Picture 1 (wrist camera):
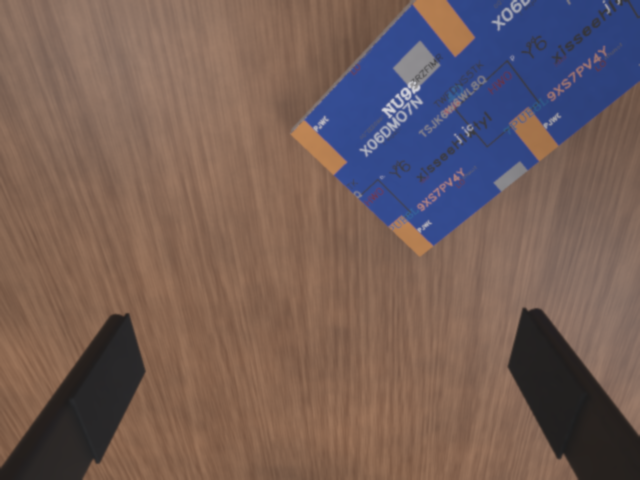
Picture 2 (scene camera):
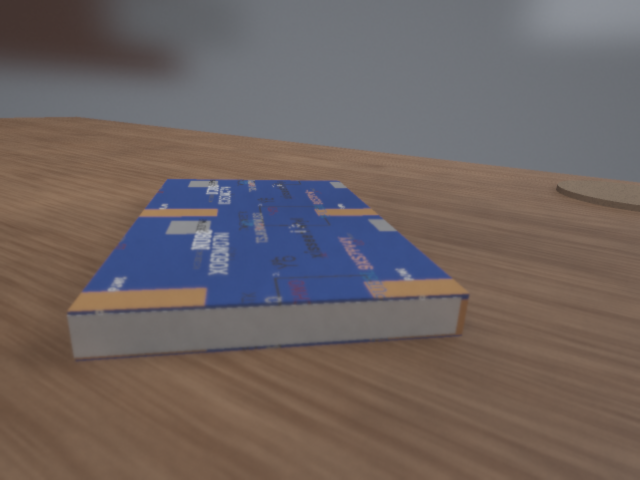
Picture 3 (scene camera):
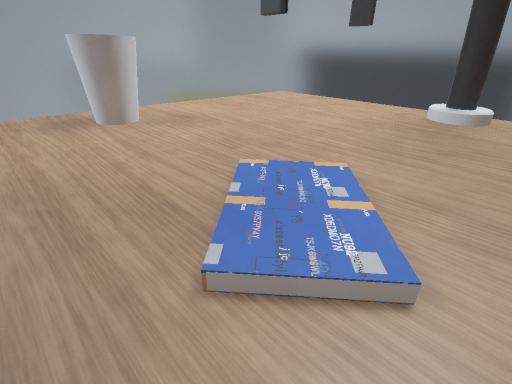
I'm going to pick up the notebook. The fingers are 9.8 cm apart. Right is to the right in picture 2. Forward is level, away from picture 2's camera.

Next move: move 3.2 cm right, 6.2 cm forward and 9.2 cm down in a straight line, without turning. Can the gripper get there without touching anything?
Yes
